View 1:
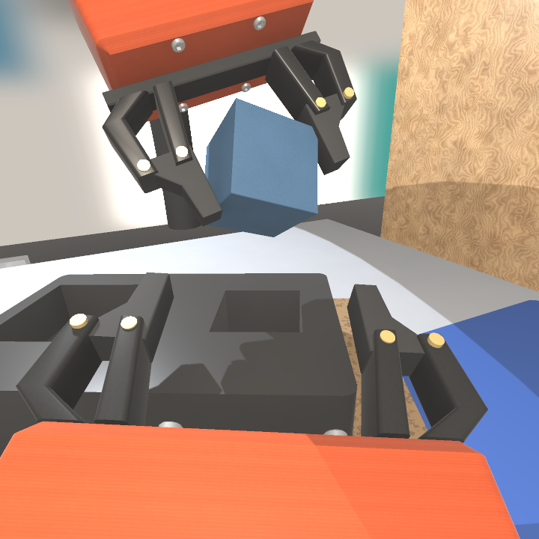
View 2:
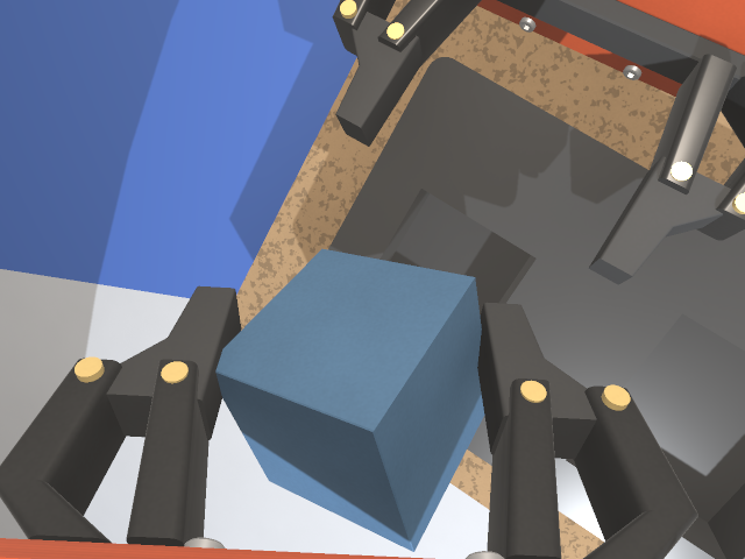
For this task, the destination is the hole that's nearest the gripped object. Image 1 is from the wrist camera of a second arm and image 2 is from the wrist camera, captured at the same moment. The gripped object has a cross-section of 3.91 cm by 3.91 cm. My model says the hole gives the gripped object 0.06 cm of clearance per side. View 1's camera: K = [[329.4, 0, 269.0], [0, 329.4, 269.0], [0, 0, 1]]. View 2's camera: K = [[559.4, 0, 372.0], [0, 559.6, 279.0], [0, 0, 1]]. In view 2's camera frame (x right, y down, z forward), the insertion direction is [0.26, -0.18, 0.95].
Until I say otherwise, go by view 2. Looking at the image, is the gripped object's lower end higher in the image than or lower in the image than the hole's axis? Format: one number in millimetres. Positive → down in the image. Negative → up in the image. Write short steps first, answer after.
Leading end at [407, 325], hole at [443, 278]
Gap along the axis ≈ 43.0 mm
Pushed straight in, it lands at [435, 290]
Its miss has a component of 12.9 px down in the image
Scale that way ≈ 3.14 px/mm
Offset = 12.9 / 3.14 = 4.1 mm
=> 4.1

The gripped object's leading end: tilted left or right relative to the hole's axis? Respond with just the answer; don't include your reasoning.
right

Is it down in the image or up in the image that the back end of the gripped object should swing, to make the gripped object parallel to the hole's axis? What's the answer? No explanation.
up

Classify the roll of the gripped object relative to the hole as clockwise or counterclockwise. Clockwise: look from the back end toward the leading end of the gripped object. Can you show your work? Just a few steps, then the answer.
Across its leading end, its midline runs from [342, 309] to [484, 345]
Matched to the hole, that would run from [341, 281] to [477, 372]
So it's rolled about 30° counterclockwise
=> counterclockwise

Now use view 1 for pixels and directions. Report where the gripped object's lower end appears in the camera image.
[256, 219]

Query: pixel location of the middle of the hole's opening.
[259, 308]

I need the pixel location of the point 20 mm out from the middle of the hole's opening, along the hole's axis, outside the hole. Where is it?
[257, 270]

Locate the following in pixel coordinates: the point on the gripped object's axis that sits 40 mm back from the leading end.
[259, 139]

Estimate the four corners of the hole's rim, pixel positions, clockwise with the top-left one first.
[225, 290], [299, 290], [303, 332], [209, 331]

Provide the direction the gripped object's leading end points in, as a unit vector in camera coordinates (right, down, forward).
[-0.03, 0.98, -0.21]

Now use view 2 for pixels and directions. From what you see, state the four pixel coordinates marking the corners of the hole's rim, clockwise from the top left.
[421, 188], [536, 258], [463, 364], [358, 296]

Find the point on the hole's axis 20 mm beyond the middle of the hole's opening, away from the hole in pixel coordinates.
[432, 290]

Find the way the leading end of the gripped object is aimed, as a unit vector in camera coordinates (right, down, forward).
[0.51, -0.60, 0.61]

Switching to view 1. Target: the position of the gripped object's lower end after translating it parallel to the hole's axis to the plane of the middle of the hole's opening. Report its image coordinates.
[259, 304]
